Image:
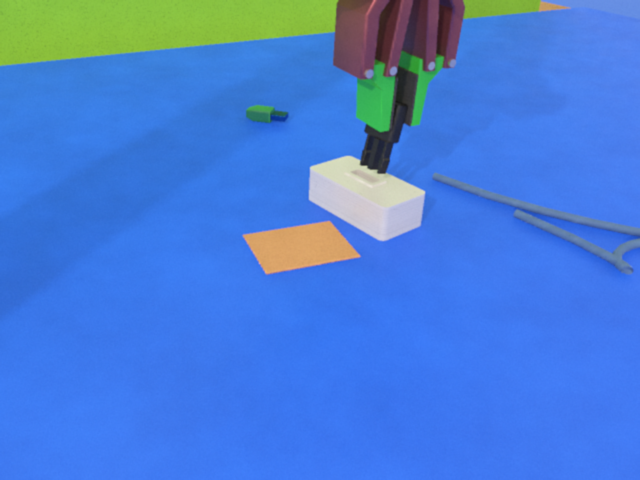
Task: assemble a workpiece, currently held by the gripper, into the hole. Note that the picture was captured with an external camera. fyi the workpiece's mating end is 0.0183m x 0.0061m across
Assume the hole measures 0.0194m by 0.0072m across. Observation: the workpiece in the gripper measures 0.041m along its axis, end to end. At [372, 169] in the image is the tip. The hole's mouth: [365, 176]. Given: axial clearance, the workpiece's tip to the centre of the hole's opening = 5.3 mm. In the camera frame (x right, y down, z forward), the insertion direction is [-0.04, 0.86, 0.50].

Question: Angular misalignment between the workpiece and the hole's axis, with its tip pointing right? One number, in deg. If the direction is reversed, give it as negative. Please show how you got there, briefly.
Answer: Tip at [372, 169]
20 mm back along its center line: [381, 136]
If it were straight, that would be at [375, 137]
The difference has a component of 5.8 px right
At about 1.75 px/mm, that's 5.8 / 1.75 = 3.3 mm
Its rear end leans asin(3.3 / 20) = 9° that way, so its tip points left
Answer: -9
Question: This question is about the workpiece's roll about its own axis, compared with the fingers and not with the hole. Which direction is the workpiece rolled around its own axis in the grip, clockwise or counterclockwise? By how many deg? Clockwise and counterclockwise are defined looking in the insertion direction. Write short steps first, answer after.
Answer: Across its tip, its midline runs from [362, 164] to [382, 174]
Square in the fingers, that would run from [364, 165] to [380, 174]
So it's rolled about 9° counterclockwise
Answer: 9° counterclockwise
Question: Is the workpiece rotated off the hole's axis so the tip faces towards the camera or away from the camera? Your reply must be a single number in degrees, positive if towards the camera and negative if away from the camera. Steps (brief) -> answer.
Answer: Tip at [372, 169]
20 mm back along its center line: [381, 136]
If it were straight, that would be at [375, 137]
The difference has a component of 2.3 px away from the camera
At about 0.62 px/mm, that's 2.3 / 0.62 = 3.7 mm
Its rear end leans asin(3.7 / 20) = 11° that way, so its tip points towards the camera
Answer: 11
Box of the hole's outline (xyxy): [349, 169, 381, 183]
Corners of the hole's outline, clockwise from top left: [349, 171], [358, 169], [381, 180], [372, 183]
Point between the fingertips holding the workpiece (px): [387, 120]
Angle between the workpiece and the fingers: 15°
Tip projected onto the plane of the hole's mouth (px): [371, 177]
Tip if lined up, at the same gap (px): [365, 167]
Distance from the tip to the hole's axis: 4.3 mm
